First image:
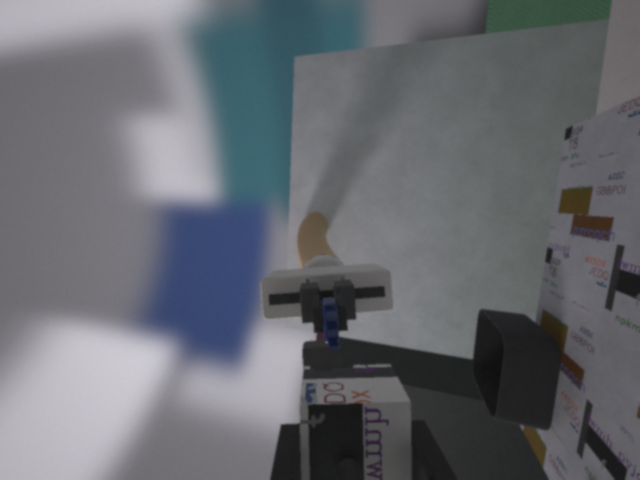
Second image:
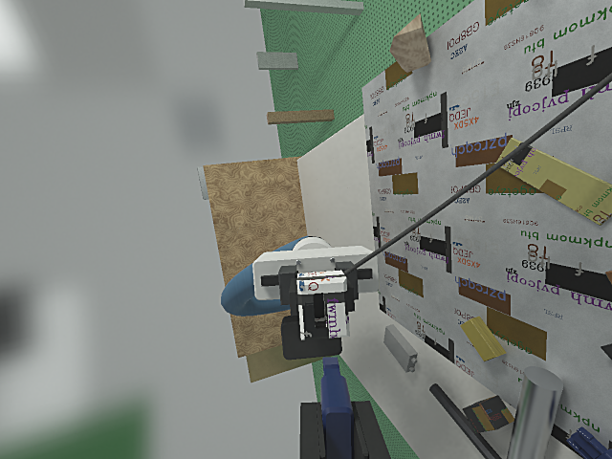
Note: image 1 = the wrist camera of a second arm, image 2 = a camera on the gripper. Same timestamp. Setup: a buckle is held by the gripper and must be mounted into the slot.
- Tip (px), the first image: (333, 333)
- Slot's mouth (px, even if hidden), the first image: (340, 412)
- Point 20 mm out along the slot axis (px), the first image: (337, 383)
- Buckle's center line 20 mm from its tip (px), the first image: (330, 322)
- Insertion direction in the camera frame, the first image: [0.00, 0.03, -1.00]
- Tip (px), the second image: (330, 379)
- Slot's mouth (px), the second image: (320, 310)
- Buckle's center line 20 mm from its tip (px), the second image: (334, 414)
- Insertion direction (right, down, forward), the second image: [-0.01, -0.05, 1.00]
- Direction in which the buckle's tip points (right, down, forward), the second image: [0.02, -0.05, 1.00]
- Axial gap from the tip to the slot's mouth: 55 mm
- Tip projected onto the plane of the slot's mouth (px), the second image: (321, 325)
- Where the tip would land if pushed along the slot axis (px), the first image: (341, 387)
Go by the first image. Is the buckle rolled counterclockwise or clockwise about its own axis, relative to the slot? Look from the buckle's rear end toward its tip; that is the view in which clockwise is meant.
Clockwise
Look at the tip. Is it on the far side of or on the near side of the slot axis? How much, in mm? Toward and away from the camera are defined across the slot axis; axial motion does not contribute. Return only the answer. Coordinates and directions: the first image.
Near side, 10 mm
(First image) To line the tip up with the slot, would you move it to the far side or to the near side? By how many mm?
Far side, 10 mm
